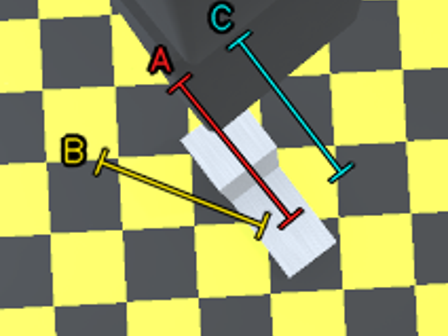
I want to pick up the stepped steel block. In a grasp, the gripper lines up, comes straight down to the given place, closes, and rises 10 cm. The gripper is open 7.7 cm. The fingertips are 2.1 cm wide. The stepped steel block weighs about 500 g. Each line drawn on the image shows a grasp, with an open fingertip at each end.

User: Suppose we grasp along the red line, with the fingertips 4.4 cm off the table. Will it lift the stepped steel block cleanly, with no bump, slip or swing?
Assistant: Yes
